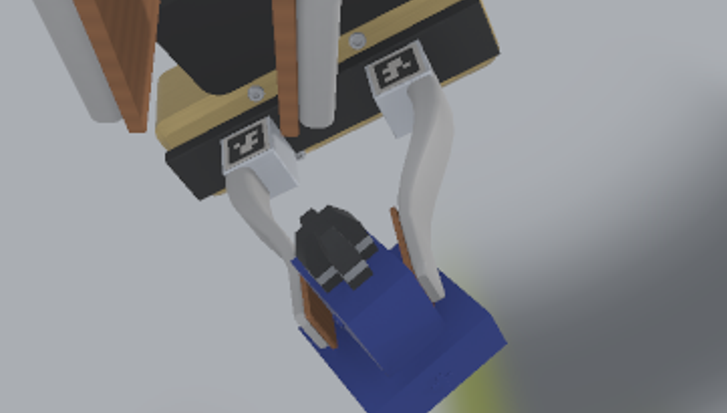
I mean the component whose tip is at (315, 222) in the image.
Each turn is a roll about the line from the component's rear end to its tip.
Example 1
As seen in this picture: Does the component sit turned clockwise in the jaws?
No

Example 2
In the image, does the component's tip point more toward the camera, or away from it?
Toward

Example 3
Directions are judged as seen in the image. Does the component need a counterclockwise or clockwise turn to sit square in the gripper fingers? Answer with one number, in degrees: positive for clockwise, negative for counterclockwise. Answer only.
+24
